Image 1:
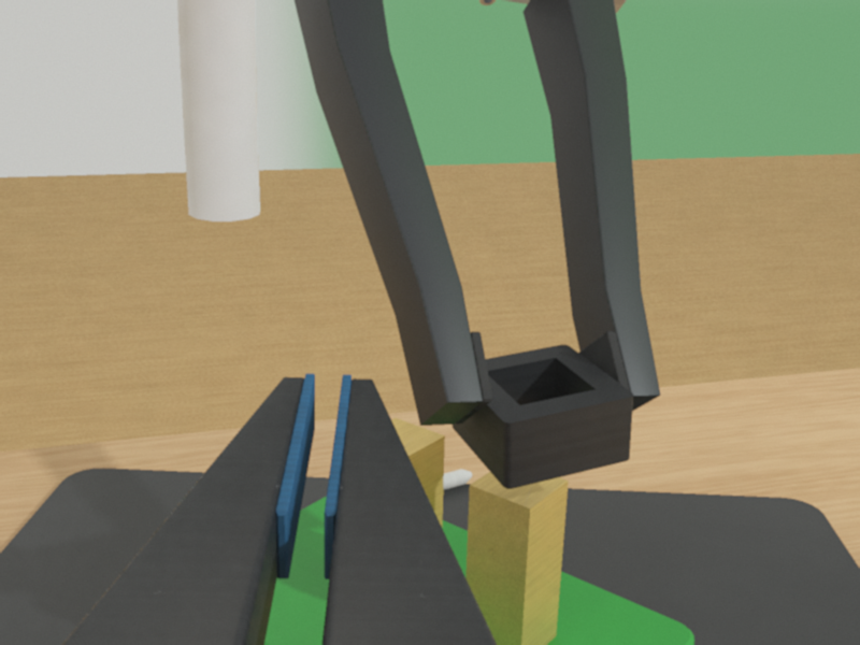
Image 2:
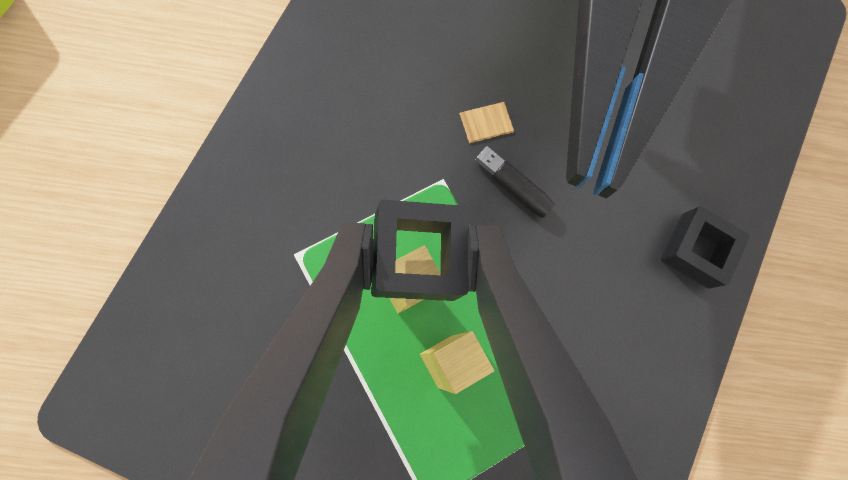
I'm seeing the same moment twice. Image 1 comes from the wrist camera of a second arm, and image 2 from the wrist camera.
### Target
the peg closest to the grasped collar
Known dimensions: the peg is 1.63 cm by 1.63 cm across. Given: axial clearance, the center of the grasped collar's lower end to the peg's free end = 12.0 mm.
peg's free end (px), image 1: (519, 482)
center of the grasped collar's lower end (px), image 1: (537, 443)
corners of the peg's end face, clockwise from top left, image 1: (469, 484), (509, 459), (568, 480), (530, 508)
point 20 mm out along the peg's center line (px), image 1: (523, 403)
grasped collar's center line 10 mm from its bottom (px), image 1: (538, 402)
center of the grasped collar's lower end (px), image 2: (415, 256)
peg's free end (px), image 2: (415, 274)
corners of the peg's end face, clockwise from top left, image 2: (385, 265), (424, 244), (446, 283), (407, 304)
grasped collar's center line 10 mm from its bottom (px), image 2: (420, 250)
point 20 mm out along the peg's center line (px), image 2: (422, 266)
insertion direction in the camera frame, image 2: [-0.12, 0.19, 0.97]
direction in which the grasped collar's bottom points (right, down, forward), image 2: [-0.18, 0.21, 0.96]
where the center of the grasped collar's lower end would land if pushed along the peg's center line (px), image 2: (411, 262)
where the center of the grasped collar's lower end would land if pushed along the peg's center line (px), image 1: (534, 490)

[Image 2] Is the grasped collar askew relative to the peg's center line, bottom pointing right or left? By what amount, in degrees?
left, 4°

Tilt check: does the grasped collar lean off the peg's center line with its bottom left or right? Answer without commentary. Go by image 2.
left

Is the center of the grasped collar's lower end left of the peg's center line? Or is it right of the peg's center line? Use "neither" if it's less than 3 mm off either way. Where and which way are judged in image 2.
neither

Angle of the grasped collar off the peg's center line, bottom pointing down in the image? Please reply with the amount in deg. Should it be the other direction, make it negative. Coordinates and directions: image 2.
2

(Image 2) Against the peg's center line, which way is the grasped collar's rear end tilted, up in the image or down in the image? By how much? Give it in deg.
up, 2°

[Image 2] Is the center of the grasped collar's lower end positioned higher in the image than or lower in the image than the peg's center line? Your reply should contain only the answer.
higher

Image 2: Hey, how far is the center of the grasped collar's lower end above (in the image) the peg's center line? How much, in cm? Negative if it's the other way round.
0.5

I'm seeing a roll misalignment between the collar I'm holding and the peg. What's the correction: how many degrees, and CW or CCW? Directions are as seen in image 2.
31° CCW

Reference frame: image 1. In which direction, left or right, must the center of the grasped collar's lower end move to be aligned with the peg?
left

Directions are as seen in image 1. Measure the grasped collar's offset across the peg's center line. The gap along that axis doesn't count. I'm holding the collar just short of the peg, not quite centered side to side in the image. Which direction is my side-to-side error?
Rightward.
